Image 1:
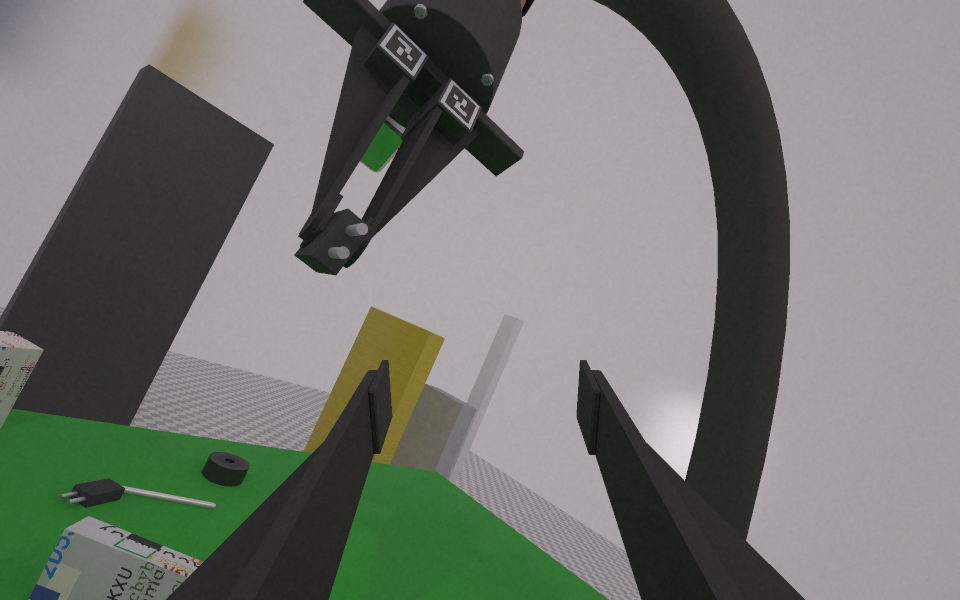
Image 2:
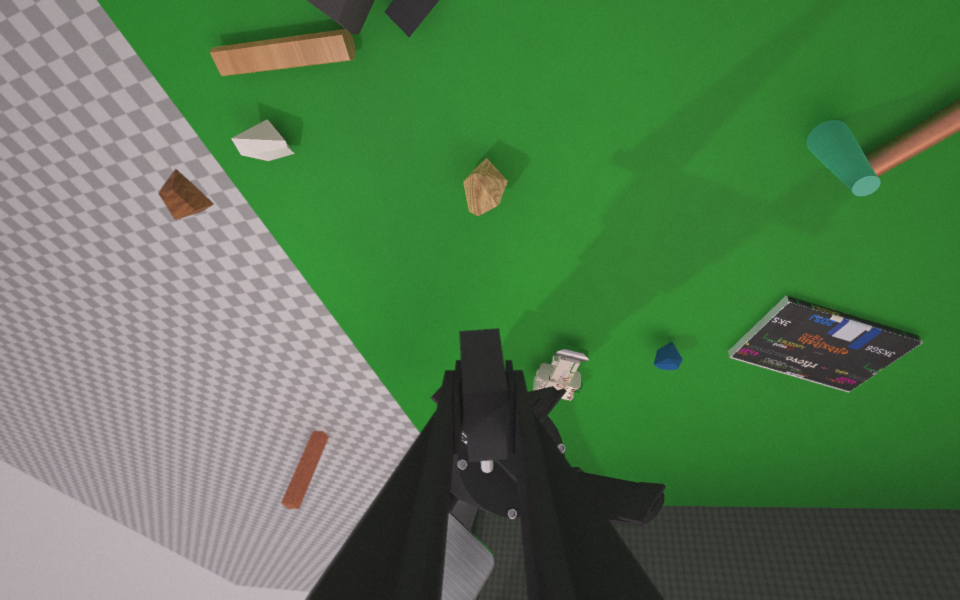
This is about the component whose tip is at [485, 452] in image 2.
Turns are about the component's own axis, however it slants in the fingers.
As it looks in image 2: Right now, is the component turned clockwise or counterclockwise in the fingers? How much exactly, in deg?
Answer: Counterclockwise, 4°

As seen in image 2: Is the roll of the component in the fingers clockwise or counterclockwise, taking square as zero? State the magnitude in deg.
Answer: Counterclockwise, 4°

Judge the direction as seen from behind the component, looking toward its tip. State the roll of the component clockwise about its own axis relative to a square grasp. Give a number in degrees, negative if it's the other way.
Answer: -4
